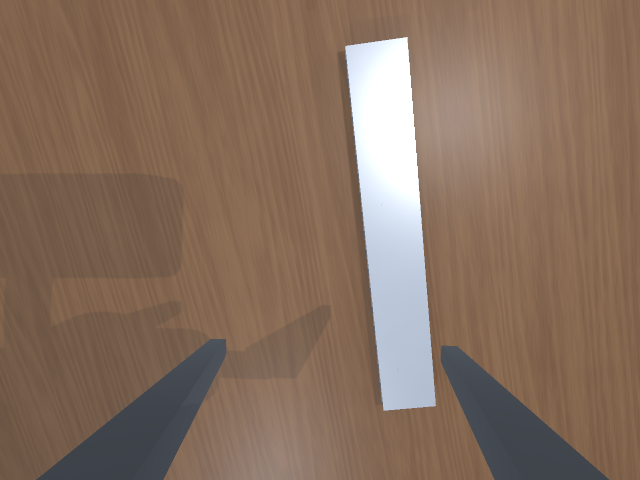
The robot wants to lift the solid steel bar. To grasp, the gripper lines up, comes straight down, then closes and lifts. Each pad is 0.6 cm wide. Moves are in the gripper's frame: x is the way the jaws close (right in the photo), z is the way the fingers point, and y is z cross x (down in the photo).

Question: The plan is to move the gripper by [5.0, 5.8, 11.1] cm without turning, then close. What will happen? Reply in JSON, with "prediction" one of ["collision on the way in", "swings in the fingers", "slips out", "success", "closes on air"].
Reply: {"prediction": "swings in the fingers"}

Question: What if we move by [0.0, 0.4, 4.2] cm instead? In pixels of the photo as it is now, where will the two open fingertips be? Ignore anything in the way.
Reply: [250, 310] and [416, 315]

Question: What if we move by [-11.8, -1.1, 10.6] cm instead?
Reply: [74, 241] and [195, 244]

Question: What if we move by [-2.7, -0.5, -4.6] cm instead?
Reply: [59, 413] and [371, 425]

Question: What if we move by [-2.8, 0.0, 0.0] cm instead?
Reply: [146, 343] and [358, 349]

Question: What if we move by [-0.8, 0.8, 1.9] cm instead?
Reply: [219, 343] and [406, 348]

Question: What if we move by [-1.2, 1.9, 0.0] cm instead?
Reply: [193, 395] and [401, 402]

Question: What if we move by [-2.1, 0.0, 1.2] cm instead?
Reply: [179, 329] and [375, 335]
